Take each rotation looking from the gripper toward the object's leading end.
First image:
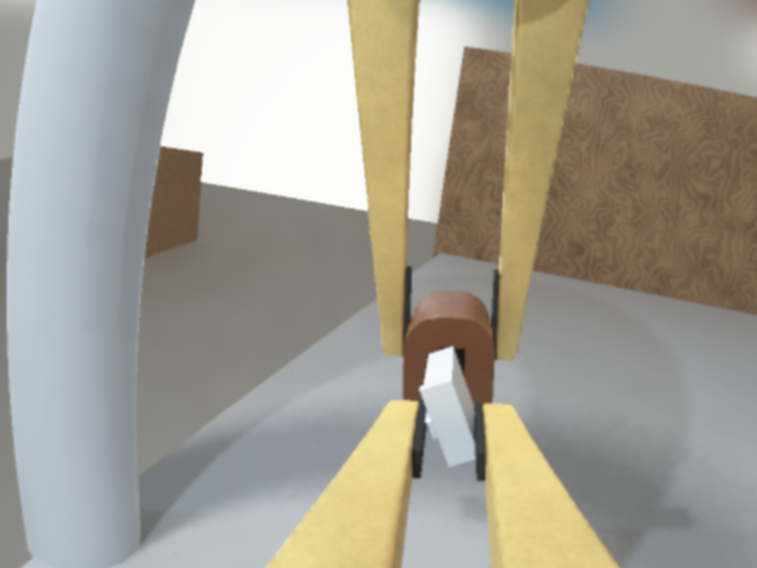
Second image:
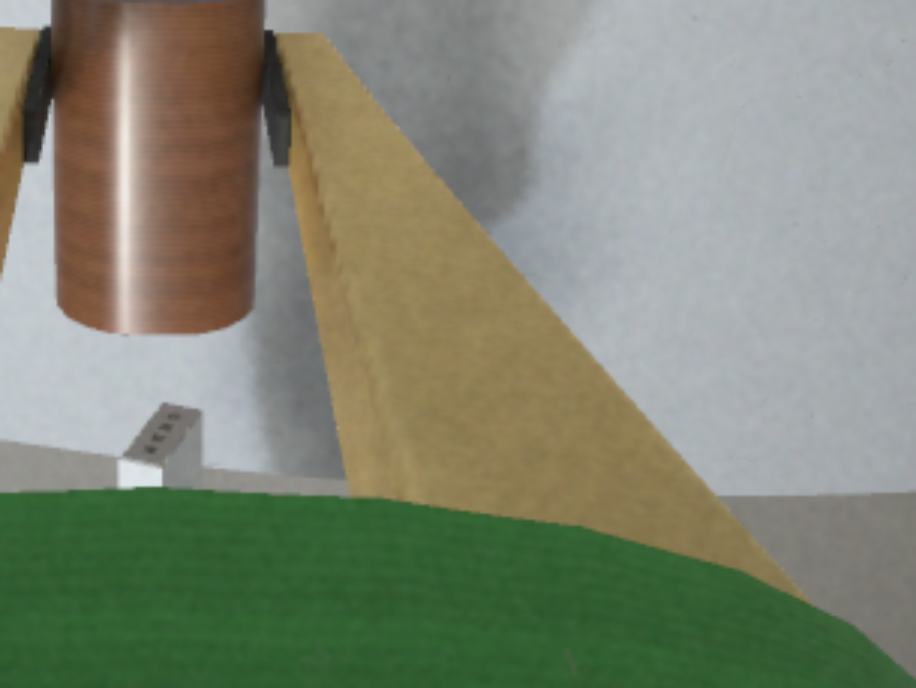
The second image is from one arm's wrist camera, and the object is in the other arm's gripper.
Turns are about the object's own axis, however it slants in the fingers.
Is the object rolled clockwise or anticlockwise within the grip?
anticlockwise
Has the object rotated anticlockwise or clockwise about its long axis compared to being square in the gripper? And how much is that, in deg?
anticlockwise, 21.2°
